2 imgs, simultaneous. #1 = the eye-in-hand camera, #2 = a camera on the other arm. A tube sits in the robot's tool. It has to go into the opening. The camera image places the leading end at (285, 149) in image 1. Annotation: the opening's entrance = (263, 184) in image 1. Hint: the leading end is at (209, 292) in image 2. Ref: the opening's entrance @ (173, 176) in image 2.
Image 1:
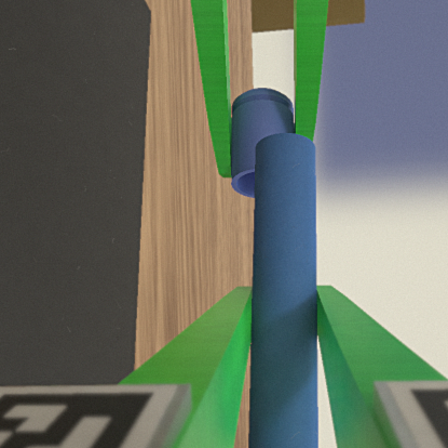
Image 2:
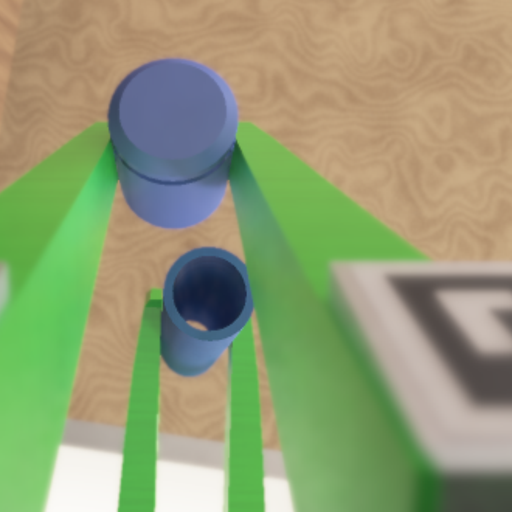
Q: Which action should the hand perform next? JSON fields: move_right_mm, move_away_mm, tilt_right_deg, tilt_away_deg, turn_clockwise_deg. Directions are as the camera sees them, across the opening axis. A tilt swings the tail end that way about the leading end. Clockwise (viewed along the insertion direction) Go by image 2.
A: {"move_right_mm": -6.9, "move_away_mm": 18.1, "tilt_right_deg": 2, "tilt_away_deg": -1, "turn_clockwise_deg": 0}
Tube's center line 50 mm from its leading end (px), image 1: (283, 362)
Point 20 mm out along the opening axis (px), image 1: (264, 253)
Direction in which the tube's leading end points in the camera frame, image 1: [0.01, -0.97, 0.25]
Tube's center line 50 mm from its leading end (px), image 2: (193, 335)
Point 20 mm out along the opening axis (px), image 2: (173, 214)
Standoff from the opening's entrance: 0.7 mm
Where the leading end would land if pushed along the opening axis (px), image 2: (209, 291)
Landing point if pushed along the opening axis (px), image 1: (285, 147)

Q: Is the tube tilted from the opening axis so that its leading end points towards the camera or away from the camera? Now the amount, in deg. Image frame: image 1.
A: Towards, 1.1 degrees
